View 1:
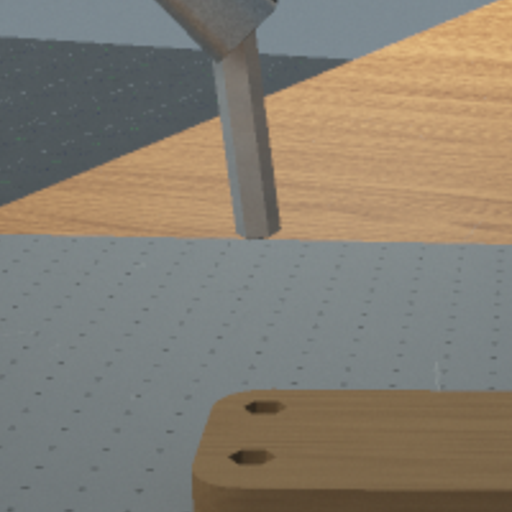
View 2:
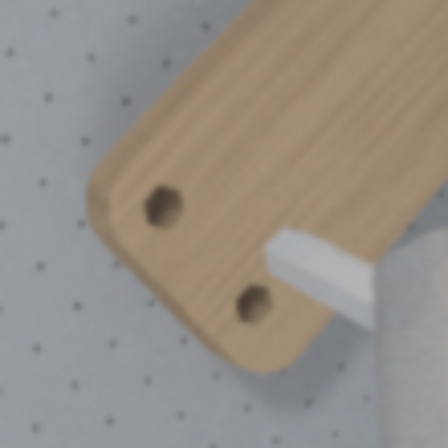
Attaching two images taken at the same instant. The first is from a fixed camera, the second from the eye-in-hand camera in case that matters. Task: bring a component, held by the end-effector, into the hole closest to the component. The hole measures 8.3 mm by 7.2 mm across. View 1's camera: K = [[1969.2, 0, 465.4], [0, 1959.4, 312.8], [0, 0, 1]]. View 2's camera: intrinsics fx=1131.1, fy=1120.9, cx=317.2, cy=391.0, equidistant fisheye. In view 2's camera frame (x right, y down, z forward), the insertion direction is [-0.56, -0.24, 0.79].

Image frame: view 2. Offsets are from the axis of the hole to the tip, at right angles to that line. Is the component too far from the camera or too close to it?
Too far from the camera, by 3 mm.
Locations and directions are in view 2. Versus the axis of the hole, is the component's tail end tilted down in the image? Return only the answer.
Yes
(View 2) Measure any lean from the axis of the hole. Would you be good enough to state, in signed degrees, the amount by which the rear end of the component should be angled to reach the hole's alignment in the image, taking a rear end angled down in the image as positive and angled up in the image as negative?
-8°
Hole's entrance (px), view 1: (265, 407)
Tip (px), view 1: (258, 233)
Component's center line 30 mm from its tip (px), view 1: (237, 71)
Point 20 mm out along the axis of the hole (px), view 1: (263, 304)
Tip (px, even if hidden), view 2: (285, 251)
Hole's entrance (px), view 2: (164, 207)
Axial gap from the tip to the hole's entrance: 34 mm
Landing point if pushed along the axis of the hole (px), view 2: (177, 223)
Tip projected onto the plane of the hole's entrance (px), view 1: (262, 414)
